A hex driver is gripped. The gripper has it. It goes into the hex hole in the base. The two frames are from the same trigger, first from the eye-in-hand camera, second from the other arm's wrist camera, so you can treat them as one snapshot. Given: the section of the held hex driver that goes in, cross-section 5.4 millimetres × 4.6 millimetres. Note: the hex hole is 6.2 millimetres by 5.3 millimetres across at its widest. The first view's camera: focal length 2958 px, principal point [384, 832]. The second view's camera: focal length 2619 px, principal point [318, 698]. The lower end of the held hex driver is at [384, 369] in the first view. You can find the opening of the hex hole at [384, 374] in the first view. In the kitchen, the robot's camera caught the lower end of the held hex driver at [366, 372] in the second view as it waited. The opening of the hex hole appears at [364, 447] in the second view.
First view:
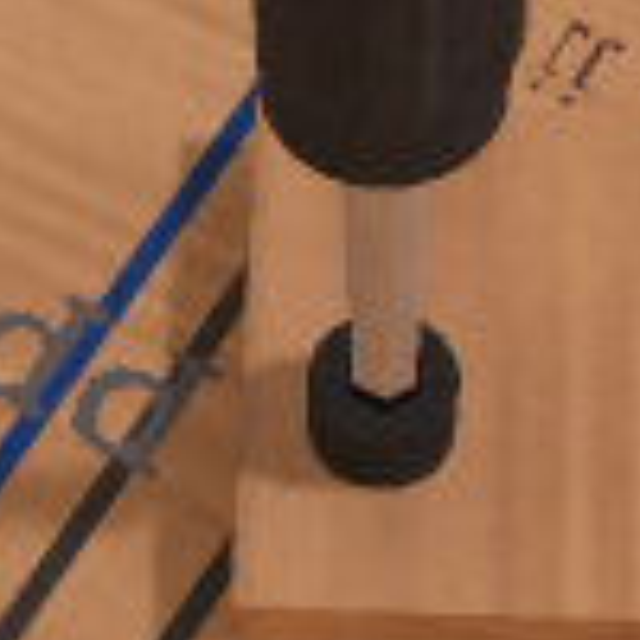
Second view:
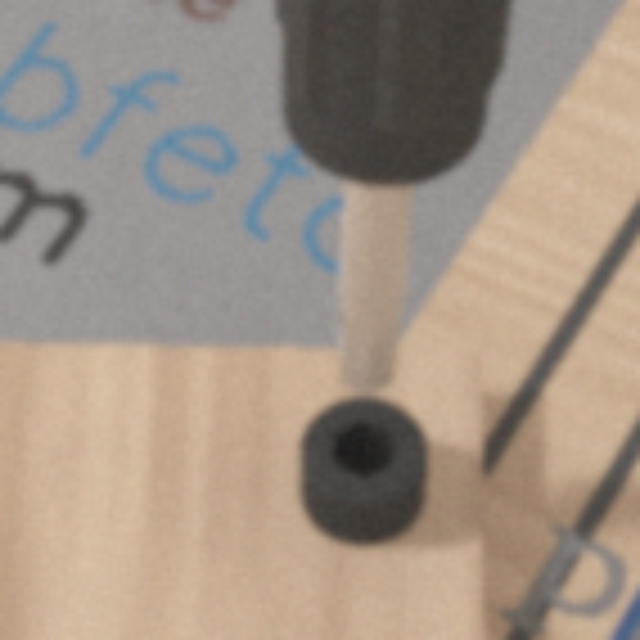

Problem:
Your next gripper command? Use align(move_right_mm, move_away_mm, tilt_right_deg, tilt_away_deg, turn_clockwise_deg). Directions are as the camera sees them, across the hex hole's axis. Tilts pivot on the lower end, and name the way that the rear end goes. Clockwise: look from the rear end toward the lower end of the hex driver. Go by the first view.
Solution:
align(0.0, 3.5, 2, 1, 1)
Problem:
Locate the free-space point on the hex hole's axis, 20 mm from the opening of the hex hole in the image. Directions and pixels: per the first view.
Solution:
[392, 221]
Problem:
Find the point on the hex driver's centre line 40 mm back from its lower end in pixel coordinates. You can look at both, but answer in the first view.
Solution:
[384, 21]
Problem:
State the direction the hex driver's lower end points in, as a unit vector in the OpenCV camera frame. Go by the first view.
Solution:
[0.00, 0.37, 0.93]
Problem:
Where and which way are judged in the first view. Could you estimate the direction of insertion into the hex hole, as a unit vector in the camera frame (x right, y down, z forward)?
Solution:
[-0.03, 0.38, 0.92]
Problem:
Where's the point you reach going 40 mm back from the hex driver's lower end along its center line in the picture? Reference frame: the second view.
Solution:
[388, 51]
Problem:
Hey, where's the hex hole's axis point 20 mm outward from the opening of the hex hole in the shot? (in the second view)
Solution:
[366, 311]
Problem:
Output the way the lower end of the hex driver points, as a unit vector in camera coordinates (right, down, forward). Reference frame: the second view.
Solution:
[-0.02, 0.48, 0.88]
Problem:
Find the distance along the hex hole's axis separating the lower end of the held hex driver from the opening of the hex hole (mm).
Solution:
6.5 mm
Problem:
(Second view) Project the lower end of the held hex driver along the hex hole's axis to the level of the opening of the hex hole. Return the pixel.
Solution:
[365, 414]
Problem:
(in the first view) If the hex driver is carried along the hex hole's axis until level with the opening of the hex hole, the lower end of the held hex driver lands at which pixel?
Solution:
[382, 415]
